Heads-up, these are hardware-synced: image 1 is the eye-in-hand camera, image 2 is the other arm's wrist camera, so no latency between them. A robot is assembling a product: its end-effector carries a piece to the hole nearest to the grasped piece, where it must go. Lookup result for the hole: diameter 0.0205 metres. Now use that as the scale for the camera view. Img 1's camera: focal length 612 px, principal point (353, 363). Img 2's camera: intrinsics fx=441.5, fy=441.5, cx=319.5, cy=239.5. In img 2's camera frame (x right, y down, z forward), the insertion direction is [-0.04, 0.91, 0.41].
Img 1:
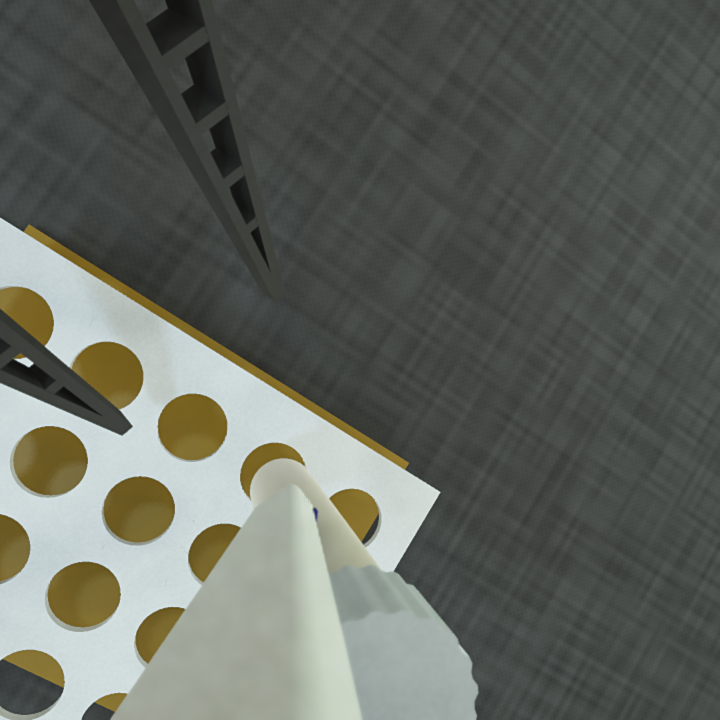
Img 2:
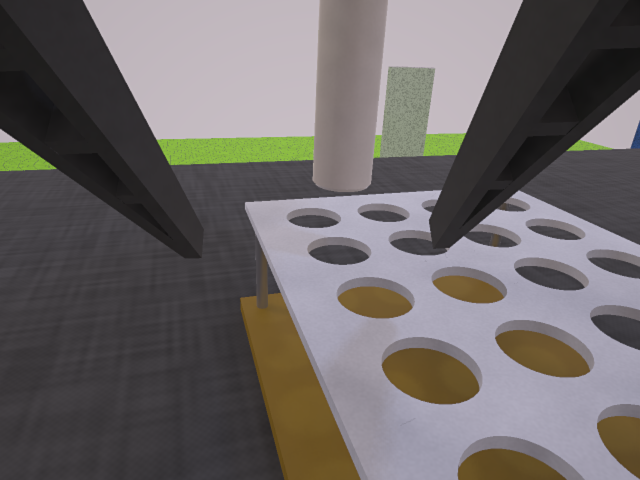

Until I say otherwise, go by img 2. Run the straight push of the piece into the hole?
Yes. It's lined up and straight, so slide it straight in.
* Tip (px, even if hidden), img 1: (282, 489)
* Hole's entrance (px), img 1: (273, 475)
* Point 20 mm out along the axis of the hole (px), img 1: (280, 490)
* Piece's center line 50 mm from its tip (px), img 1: (309, 548)
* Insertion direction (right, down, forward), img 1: [-0.22, -0.02, 0.98]
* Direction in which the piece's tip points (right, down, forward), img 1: [-0.22, -0.03, 0.98]
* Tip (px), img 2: (341, 183)
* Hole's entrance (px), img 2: (339, 249)
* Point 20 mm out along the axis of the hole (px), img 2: (343, 190)
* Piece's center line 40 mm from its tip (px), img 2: (351, 36)
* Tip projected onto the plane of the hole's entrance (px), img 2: (337, 250)
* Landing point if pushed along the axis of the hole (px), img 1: (274, 473)
